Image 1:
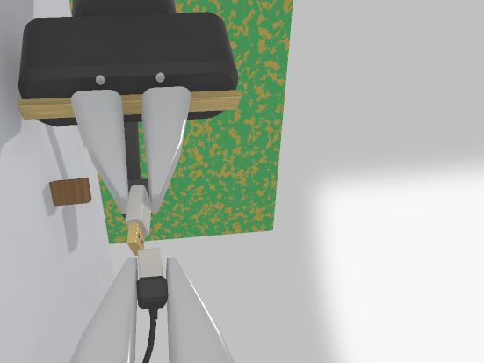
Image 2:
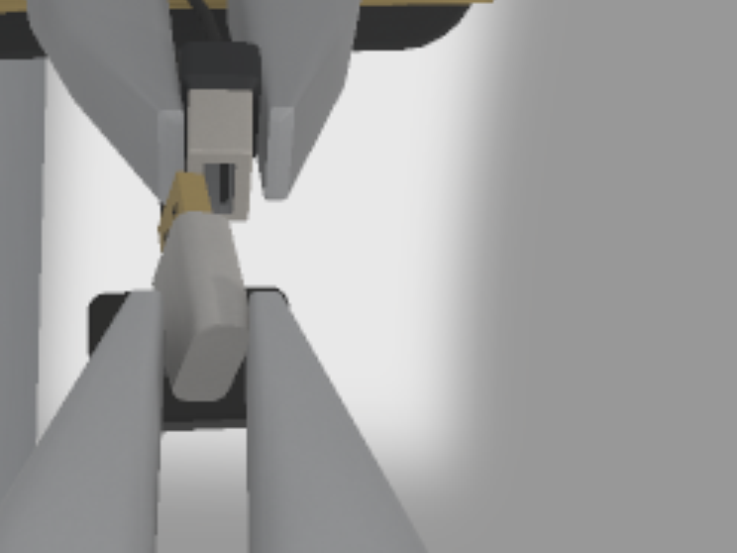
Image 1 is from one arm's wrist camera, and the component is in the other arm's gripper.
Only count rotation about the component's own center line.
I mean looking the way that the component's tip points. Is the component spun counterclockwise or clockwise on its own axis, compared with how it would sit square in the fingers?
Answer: Clockwise
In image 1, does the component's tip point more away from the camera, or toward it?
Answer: Toward
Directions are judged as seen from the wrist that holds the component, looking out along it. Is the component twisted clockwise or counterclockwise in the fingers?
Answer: Clockwise
